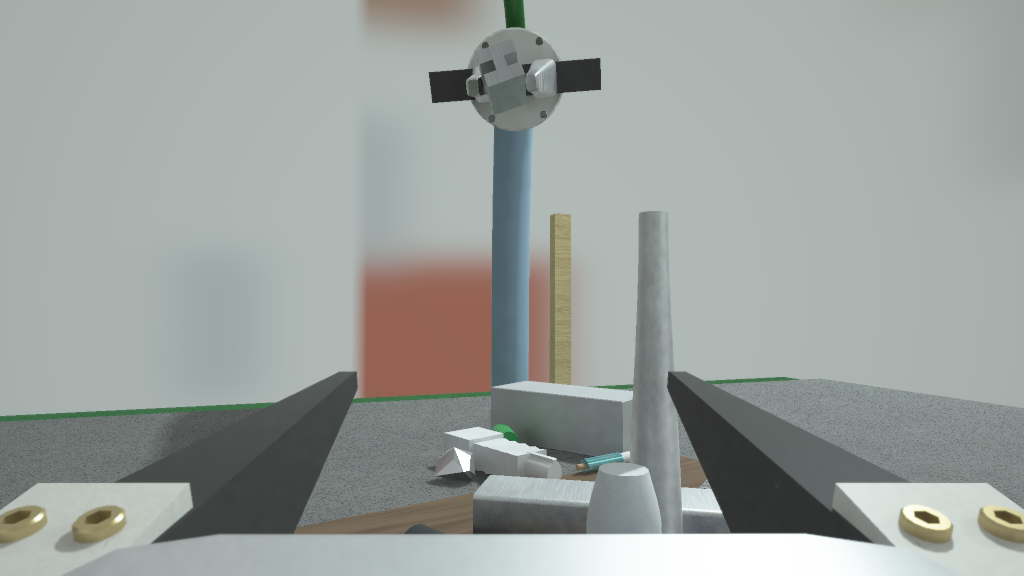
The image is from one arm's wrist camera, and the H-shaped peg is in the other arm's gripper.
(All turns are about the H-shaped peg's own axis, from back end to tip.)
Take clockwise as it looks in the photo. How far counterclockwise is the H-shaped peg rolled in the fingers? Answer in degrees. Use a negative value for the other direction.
+16
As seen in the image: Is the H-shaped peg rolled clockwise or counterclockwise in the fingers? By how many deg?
counterclockwise, 16°
